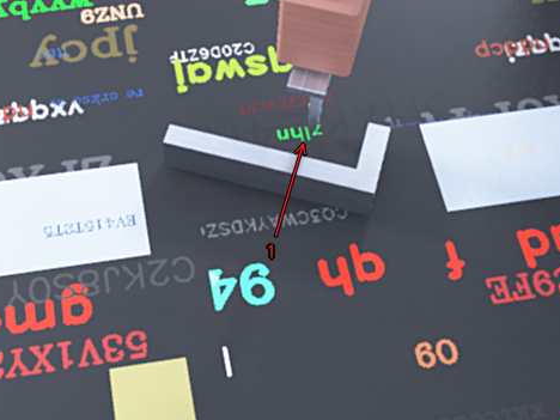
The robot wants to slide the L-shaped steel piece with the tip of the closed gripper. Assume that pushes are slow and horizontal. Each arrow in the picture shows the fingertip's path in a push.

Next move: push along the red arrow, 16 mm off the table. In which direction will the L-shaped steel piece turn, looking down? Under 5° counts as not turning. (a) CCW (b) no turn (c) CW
a
